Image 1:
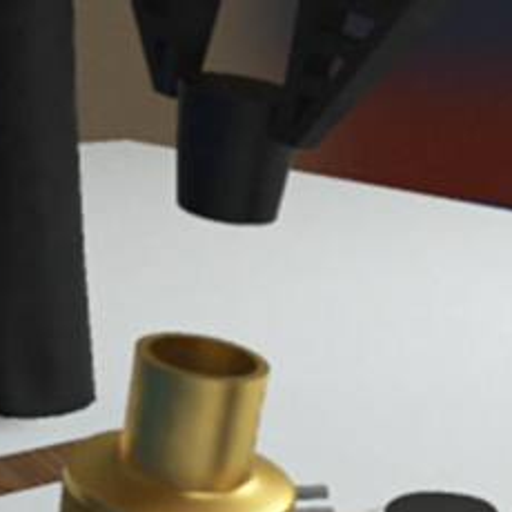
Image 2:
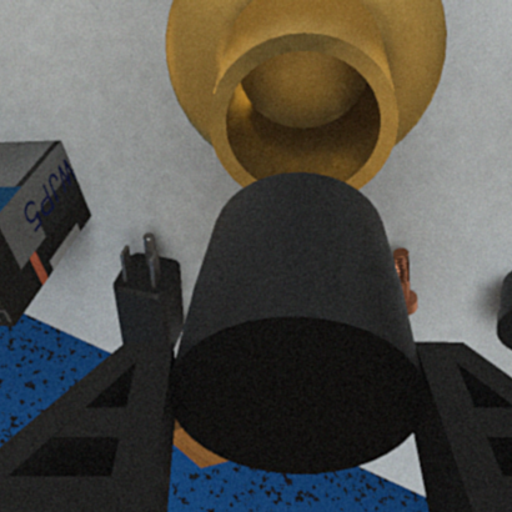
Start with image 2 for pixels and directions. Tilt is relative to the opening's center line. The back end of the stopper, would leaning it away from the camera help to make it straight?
No
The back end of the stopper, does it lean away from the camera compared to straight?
Yes
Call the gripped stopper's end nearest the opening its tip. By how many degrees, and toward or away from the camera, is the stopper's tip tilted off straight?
5 degrees, toward the camera.
